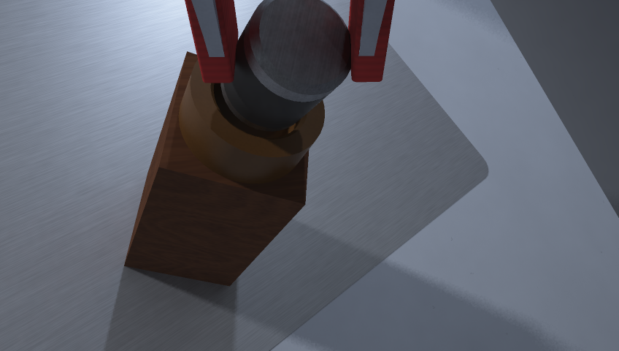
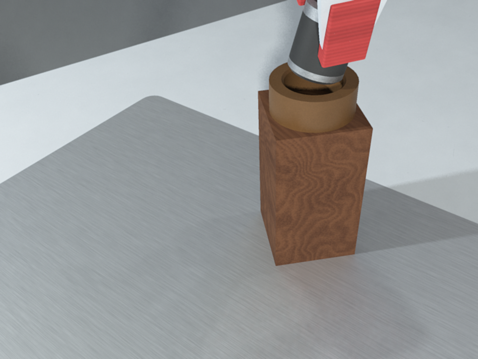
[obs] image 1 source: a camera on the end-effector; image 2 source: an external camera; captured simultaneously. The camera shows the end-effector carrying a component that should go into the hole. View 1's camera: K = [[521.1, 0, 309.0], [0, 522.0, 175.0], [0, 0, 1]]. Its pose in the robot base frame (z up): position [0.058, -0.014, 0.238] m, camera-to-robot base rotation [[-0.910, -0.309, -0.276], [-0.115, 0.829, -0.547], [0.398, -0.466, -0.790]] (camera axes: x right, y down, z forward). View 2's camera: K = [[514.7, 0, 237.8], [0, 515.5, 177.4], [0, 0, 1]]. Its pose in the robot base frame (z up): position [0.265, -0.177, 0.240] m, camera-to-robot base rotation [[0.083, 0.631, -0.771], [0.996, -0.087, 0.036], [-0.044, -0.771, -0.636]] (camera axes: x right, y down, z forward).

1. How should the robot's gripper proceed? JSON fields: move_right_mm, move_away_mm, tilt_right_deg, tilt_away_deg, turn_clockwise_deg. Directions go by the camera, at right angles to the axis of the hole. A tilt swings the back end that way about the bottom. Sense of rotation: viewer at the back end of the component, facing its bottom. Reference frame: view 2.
{"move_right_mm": 0.0, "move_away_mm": 0.0, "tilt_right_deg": -15, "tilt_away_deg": -5, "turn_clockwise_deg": 0}
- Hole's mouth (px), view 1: [260, 95]
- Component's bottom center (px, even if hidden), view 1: [264, 89]
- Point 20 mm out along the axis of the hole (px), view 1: [283, 55]
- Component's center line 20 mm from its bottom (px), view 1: [285, 63]
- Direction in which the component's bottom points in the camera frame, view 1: [-0.38, 0.22, 0.90]
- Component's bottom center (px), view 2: [313, 72]
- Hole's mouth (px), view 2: [313, 78]
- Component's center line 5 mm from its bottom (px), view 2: [316, 63]
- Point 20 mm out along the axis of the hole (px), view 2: [315, 41]
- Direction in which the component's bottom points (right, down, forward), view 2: [-0.22, 0.78, 0.58]
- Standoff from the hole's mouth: 3.6 mm
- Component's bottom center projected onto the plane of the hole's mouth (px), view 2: [313, 78]
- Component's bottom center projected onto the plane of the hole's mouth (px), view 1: [260, 95]

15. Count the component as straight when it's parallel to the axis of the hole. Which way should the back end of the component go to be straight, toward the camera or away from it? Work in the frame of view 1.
Away from the camera, by 15°.

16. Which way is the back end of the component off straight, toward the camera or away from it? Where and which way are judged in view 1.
Toward the camera, by 15°.
